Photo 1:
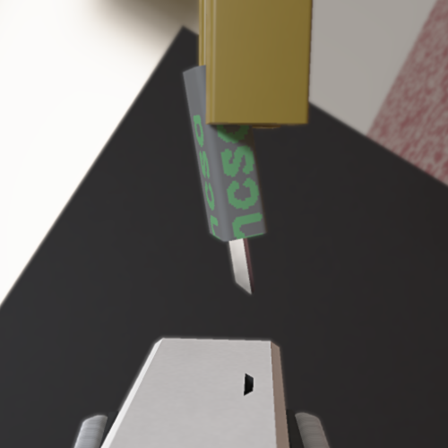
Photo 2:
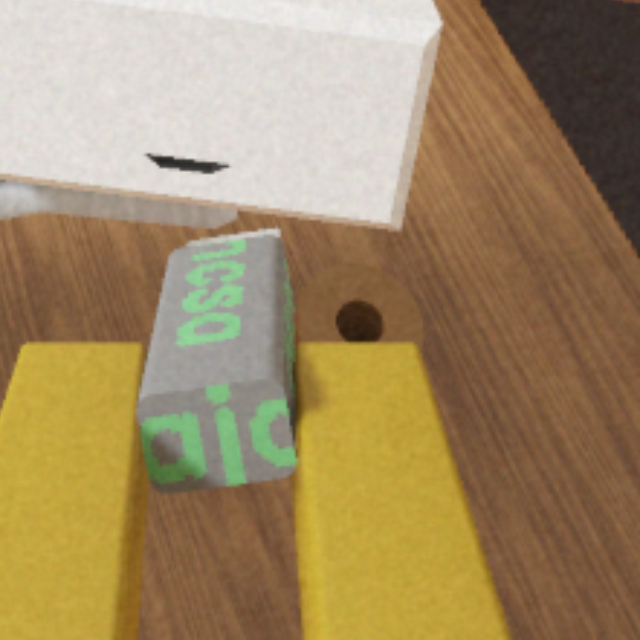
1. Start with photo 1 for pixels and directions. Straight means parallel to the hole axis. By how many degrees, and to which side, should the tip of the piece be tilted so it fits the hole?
9° to the left
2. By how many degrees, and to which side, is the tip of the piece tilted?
9° to the right
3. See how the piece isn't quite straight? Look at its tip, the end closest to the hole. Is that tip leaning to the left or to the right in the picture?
Right
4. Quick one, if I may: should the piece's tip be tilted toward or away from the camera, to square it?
Toward
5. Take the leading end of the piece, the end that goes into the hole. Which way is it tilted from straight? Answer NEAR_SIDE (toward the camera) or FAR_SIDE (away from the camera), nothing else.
FAR_SIDE
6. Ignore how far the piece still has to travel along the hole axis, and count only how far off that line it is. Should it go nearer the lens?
Yes
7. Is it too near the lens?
No
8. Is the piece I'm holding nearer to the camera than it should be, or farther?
It's farther than it should be.
